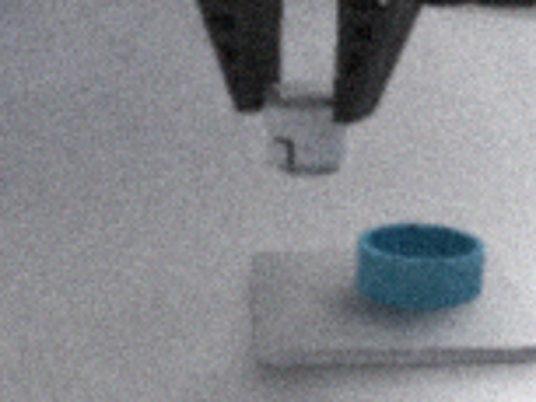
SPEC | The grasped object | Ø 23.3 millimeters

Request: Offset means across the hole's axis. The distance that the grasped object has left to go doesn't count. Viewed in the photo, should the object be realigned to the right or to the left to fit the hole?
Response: Right
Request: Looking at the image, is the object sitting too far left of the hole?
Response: Yes
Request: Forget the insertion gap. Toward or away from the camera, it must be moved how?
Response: Toward the camera
